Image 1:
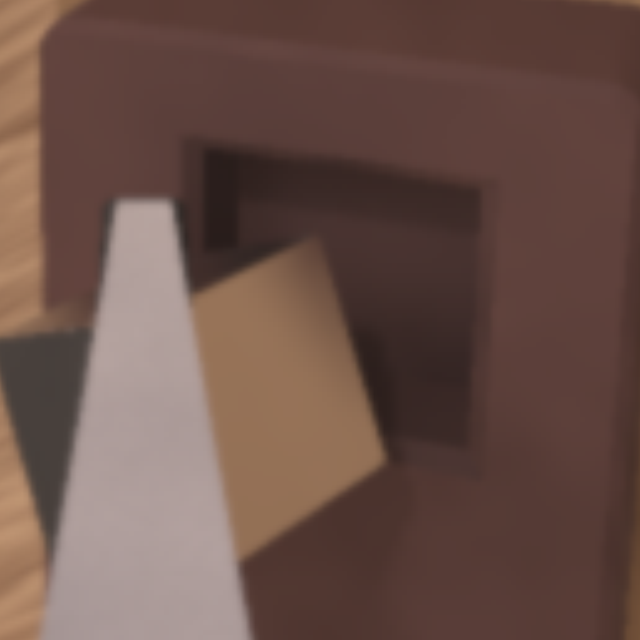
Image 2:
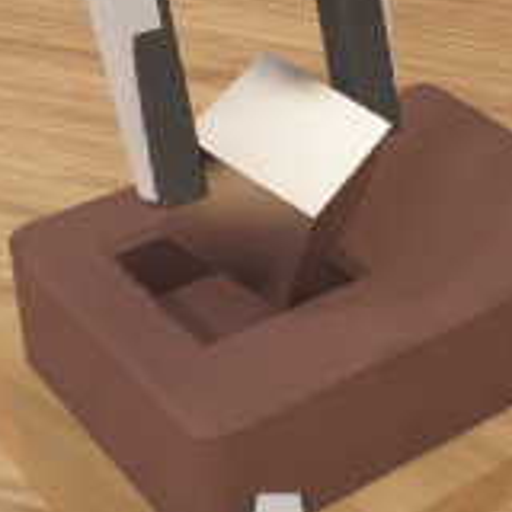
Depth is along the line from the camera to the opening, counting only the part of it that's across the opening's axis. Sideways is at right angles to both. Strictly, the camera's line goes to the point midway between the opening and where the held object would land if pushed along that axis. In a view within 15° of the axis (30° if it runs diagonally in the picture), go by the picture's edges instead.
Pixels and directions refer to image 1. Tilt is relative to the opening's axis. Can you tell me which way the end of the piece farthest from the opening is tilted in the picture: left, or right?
Left

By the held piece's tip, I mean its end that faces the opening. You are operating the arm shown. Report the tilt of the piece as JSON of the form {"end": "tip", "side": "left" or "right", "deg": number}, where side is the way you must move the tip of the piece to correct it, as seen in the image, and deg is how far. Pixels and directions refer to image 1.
{"end": "tip", "side": "left", "deg": 20}

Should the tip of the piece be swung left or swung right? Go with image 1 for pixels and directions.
It should be swung left.

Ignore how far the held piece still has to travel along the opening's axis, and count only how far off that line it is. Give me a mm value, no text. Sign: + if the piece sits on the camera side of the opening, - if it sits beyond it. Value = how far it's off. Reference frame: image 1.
-4

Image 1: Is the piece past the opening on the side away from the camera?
Yes

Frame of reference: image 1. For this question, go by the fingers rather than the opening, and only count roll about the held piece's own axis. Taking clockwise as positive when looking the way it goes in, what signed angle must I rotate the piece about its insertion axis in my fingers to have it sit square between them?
26°

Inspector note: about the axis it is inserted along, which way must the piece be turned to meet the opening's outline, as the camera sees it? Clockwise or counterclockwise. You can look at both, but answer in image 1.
clockwise

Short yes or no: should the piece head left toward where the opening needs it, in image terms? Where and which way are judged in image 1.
No

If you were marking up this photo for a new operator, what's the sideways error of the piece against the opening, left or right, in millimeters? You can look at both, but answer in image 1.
Left, 3 mm

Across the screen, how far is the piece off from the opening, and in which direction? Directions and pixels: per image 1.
3 mm to the left
